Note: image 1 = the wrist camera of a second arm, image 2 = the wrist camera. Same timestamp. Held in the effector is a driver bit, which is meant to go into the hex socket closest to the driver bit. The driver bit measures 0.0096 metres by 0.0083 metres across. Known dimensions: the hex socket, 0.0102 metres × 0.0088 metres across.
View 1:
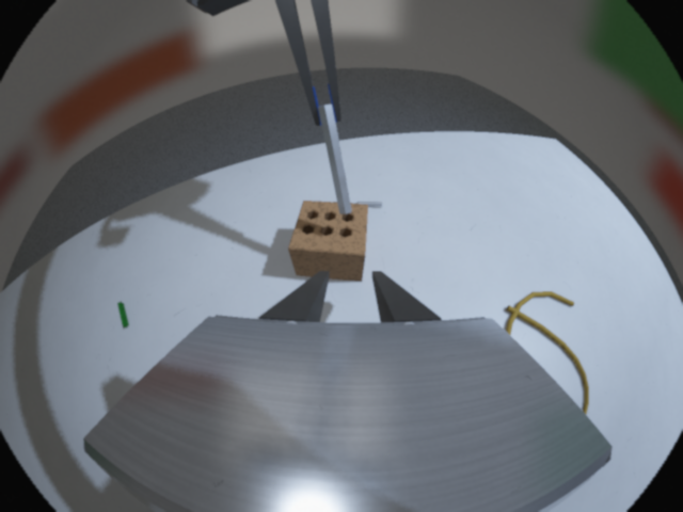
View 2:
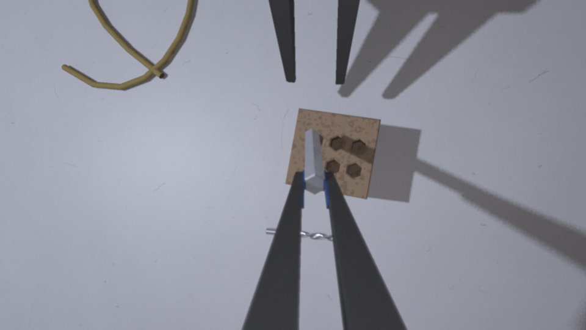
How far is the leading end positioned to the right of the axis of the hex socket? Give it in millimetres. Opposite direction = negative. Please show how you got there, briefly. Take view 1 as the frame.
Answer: Leading end at [345, 212], hex socket at [345, 231]
Gap along the axis ≈ 20.1 mm
Pushed straight in, it lands at [345, 231]
Its miss has a component of 0.1 px to the right
Scale that way ≈ 1.34 px/mm
Offset = 0.1 / 1.34 = 0.1 mm
=> 0.1

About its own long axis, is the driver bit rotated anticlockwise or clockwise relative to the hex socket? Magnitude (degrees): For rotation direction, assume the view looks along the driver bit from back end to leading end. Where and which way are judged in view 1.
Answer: anticlockwise, 8°

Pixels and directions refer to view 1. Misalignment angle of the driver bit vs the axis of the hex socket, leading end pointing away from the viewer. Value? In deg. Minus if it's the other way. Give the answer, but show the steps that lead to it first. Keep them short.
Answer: If it were straight, the driver bit would be seen about 46° from end-on
It's seen about 70° from end-on
Its back end leans 70 - 46 = 24° away from the viewer, so its leading end points toward the viewer
=> -24

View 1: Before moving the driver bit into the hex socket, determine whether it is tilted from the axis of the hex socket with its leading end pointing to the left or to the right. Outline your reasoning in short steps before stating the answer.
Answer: Leading end at [345, 212]
50 mm back along its center line: [331, 139]
If it were straight, that would be at [346, 147]
The difference has a component of 15.7 px to the left
At about 1.72 px/mm, that's 15.7 / 1.72 = 9.1 mm
Its back end leans asin(9.1 / 50) = 10° that way, so its leading end points to the right
=> right
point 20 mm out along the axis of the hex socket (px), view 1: [345, 212]
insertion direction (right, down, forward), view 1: [0.00, 0.58, 0.81]
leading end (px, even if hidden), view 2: [311, 135]
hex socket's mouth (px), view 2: [316, 140]
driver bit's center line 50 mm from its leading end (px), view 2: [313, 164]
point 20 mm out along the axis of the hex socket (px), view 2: [312, 135]
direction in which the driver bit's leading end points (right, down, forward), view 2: [0.04, -0.36, 0.93]
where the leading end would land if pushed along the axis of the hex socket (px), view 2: [316, 139]
